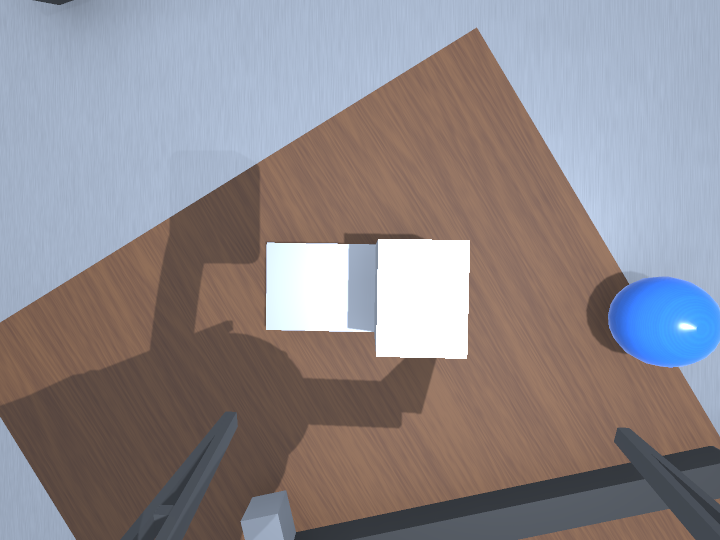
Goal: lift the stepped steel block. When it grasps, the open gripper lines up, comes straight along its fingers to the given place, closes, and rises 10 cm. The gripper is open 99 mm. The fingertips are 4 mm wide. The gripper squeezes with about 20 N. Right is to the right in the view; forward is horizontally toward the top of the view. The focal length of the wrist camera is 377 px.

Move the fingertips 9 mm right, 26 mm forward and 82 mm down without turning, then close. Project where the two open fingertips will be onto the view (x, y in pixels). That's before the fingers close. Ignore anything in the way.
[314, 293] and [522, 300]

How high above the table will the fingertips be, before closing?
37 mm

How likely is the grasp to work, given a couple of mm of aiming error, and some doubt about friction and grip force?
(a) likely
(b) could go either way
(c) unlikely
a

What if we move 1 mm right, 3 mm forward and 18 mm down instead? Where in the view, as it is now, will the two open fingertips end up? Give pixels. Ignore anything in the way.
[260, 385] and [582, 397]

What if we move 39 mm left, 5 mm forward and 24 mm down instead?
[144, 371] and [446, 382]
